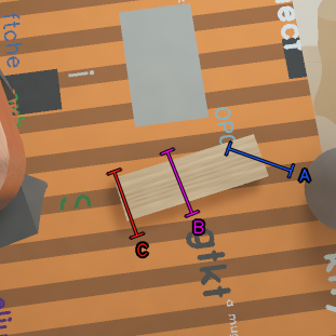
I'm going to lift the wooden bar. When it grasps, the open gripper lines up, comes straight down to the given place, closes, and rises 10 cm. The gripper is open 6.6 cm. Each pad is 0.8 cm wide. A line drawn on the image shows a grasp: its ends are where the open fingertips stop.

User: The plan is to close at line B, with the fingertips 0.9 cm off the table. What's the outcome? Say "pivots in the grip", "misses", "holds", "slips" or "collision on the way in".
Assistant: holds
